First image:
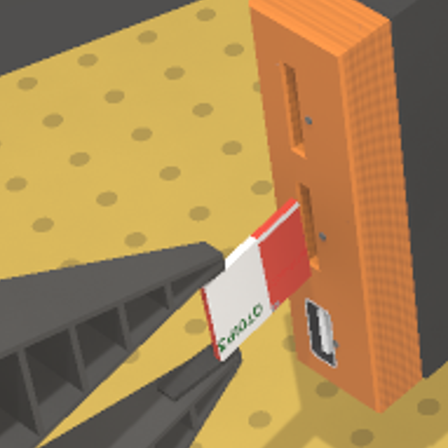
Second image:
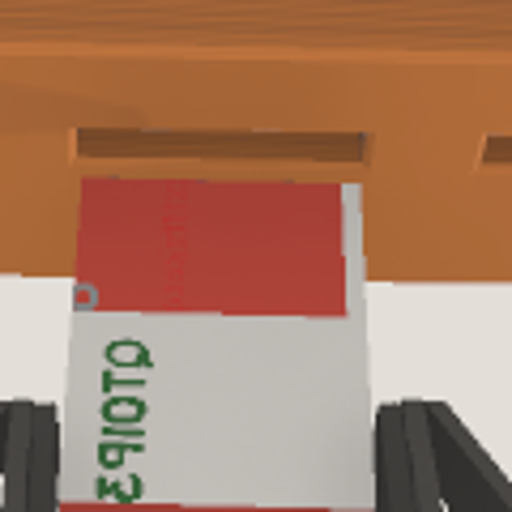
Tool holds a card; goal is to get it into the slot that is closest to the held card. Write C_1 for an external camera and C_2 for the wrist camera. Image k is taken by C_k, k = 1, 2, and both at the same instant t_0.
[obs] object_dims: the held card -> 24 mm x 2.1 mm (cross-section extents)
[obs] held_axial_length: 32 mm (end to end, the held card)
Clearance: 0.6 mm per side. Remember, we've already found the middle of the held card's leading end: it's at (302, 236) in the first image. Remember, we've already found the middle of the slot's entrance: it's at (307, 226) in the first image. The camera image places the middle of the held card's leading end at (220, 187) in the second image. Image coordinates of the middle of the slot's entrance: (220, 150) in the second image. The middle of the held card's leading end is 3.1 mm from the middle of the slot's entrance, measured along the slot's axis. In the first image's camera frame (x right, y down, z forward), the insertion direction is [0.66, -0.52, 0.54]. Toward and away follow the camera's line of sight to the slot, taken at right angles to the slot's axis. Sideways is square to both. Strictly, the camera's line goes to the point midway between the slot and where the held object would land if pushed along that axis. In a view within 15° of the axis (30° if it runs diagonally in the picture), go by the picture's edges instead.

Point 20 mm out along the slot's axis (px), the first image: (244, 274)
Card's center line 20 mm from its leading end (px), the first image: (245, 290)
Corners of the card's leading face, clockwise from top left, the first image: (291, 197), (298, 200), (312, 274), (305, 271)
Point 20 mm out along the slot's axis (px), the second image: (227, 323)
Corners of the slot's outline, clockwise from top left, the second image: (75, 133), (367, 138), (362, 167), (76, 161)
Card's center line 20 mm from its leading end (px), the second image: (217, 378)
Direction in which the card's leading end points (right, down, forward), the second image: [0.03, -0.84, 0.54]
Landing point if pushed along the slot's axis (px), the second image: (219, 162)
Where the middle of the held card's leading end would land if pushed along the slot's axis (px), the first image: (311, 229)
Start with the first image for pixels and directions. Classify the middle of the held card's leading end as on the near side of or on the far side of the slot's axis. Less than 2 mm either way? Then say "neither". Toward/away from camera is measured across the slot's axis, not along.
neither
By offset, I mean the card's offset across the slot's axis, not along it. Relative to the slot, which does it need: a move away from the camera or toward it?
away
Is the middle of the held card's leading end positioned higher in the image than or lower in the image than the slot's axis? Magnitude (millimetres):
Lower, 1.1 mm
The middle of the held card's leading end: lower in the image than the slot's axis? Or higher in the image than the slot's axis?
Lower
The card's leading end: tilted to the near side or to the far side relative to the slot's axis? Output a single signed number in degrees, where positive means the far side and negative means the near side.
2
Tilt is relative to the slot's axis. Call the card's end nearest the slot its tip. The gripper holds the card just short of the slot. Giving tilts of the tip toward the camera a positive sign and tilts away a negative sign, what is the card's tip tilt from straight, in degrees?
-2°
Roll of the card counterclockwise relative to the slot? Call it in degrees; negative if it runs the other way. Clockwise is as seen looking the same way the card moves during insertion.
1
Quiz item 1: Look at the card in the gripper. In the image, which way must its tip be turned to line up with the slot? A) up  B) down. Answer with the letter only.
B
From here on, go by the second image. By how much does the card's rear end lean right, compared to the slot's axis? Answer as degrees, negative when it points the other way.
-2
